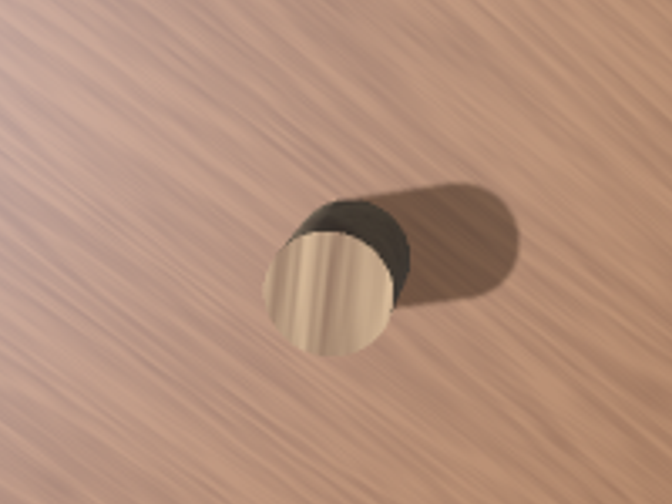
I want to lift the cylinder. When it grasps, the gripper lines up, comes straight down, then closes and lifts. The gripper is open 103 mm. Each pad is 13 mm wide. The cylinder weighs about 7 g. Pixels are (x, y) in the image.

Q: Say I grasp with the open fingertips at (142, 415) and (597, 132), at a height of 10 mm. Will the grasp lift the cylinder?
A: Yes.
